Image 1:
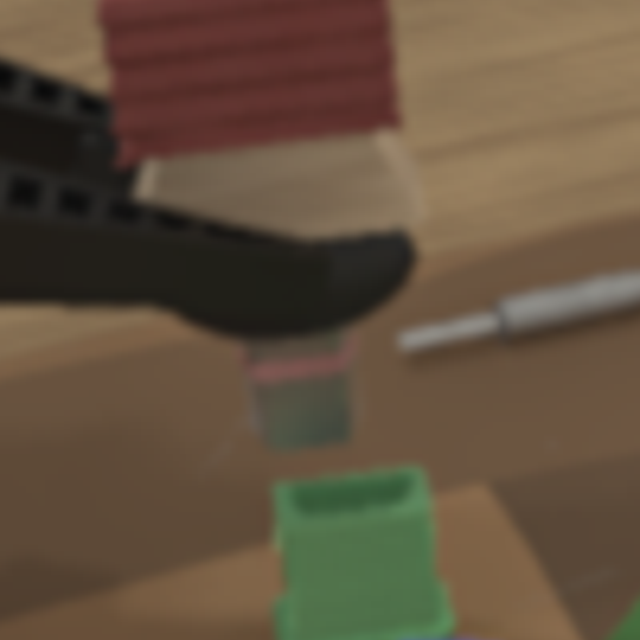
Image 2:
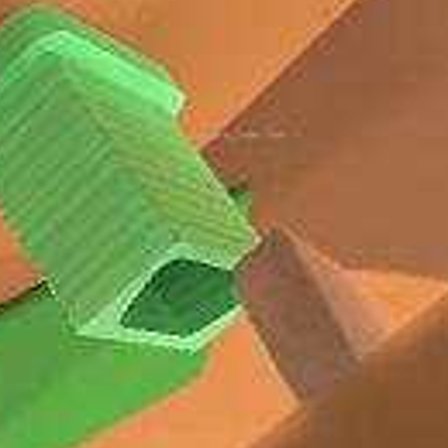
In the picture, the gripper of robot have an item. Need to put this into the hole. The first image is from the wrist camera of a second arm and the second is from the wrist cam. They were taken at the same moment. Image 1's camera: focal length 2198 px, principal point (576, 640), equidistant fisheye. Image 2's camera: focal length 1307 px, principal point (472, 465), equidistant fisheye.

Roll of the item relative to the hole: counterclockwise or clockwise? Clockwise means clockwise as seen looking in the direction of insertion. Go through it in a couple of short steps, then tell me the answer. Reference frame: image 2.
Across its tip, its midline runs from (254, 286) to (312, 247)
Matched to the hole, that would run from (256, 286) to (311, 246)
So it's rolled about 4° clockwise
Final answer: Clockwise
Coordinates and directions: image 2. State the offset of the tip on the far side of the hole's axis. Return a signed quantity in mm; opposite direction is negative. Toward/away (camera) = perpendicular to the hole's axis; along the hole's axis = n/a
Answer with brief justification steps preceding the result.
Image 2: tip at (283, 266), hole at (189, 300)
Image 1: tip at (309, 437), hole at (351, 495)
Let g be the gap along the axis, d the offset away from image 2's camera, and s the offset to the right in image 2
s ≈ 7.2 mm
In image 2 it looks 1.9 mm out along the axis: 0.94 g + 0.35 d - 0.01 s = 1.9
In image 1 it looks -5.0 mm across the axis (right is positive): 0.98 d + 0.2 s = -5.0
Solving: g = 4.5 mm, d = -6.6 mm
Final answer: -6.6
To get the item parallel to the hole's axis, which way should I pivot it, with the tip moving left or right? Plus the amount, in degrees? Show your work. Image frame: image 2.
Tip at (283, 266)
10 mm back along its center line: (351, 381)
If it were straight, that would be at (362, 374)
The difference has a component of 13.1 px left
At about 14.22 px/mm, that's 13.1 / 14.22 = 0.9 mm
Its rear end leans asin(0.9 / 10) = 5° that way, so its tip points right
Final answer: Left, 5 degrees
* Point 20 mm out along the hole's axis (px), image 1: (340, 365)
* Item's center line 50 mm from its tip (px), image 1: (262, 111)
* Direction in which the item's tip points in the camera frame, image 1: [0.05, 0.74, 0.67]
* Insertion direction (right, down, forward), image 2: [-0.59, -0.80, 0.13]
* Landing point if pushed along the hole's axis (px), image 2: (249, 220)
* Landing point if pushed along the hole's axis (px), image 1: (312, 465)
